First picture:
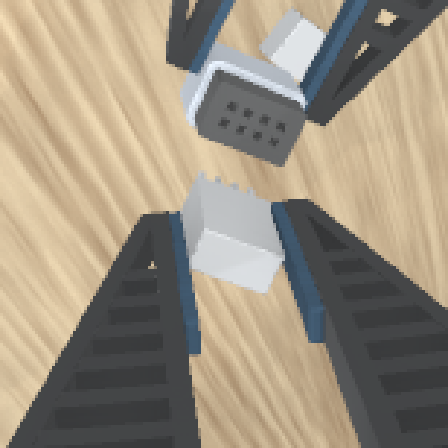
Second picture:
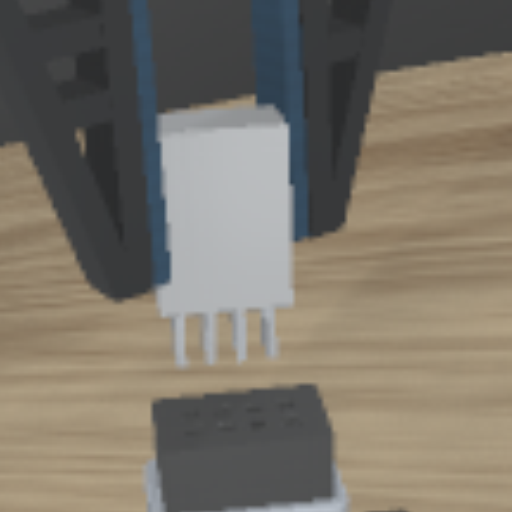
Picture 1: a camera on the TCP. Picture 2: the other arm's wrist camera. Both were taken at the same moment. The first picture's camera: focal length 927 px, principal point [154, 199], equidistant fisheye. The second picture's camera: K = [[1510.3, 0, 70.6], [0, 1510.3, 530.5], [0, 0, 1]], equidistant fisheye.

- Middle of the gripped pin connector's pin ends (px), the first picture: [222, 189]
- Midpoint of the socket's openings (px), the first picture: [252, 125]
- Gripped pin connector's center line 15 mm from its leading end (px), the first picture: [228, 225]
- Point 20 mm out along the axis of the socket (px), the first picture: [269, 167]
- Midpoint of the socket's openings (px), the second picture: [240, 417]
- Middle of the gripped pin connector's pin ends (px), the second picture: [224, 354]
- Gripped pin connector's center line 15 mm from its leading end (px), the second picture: [219, 234]
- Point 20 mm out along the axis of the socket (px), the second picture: [230, 247]
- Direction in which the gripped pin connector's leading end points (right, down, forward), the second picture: [0.08, 0.84, 0.53]
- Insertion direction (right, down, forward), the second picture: [0.11, 0.83, 0.55]
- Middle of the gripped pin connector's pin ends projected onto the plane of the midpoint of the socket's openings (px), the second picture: [224, 356]
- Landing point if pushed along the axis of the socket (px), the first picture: [221, 188]
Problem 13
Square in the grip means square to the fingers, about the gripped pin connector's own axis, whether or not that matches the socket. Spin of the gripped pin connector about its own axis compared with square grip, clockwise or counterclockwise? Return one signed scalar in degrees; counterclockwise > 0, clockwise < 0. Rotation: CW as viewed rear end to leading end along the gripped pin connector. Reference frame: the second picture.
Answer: -26
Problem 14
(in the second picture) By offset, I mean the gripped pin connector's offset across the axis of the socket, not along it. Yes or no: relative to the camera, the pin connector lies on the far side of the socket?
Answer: Yes
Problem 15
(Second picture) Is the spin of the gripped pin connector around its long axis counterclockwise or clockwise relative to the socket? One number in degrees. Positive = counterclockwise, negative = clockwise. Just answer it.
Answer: 1
